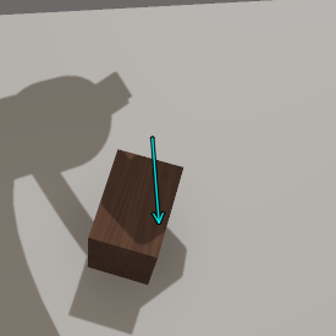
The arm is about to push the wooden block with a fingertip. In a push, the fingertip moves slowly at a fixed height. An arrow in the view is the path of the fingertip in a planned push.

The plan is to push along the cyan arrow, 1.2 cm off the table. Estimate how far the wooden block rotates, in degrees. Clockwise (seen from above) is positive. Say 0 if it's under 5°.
23

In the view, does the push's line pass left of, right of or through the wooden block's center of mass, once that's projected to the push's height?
Right of it

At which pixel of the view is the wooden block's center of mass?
(133, 219)

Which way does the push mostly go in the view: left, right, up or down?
down

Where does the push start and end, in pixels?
From (152, 137) to (159, 222)
